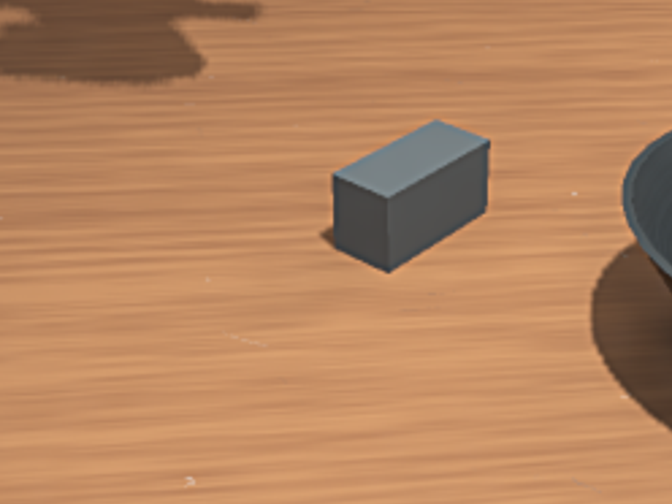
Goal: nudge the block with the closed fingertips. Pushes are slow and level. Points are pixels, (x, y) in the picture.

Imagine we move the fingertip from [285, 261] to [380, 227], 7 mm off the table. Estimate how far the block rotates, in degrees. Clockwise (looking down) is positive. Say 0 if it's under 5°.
0
